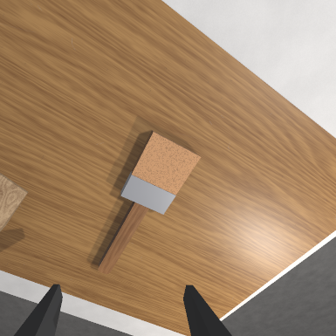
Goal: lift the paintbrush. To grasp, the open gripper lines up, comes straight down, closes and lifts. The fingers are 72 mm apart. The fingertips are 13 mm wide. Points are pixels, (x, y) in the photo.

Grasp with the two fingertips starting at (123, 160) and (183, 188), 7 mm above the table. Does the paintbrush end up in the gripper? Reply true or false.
true
